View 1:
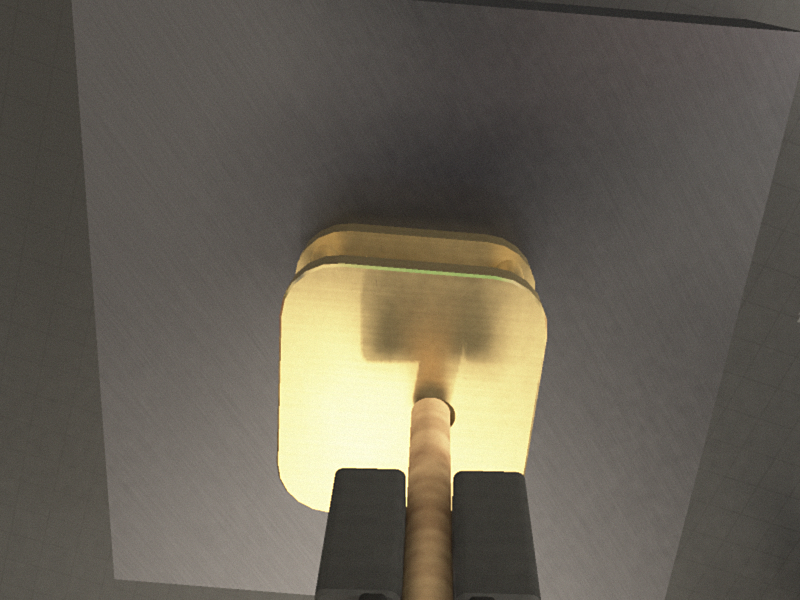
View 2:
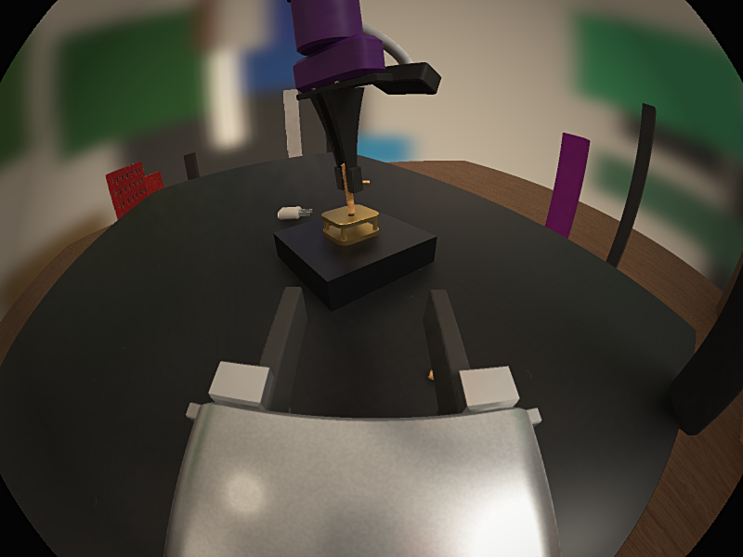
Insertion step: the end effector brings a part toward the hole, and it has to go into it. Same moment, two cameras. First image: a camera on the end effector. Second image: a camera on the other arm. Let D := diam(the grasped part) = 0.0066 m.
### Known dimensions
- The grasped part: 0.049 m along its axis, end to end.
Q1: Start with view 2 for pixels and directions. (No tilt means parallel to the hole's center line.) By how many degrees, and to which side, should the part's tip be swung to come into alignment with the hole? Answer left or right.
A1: 5.3 degrees, left
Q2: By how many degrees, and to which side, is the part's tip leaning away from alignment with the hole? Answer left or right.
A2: 5.3 degrees, right
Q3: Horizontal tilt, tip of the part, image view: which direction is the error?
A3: Right
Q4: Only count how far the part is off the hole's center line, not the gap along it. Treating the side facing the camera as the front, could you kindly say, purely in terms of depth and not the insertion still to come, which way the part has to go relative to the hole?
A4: Toward the front
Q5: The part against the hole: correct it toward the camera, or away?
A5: toward the camera
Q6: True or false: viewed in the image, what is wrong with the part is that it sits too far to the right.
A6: True
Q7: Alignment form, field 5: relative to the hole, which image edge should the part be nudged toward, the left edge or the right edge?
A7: Left edge
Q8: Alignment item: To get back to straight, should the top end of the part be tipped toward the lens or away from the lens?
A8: The top end should be tipped 3.4° away from the lens.
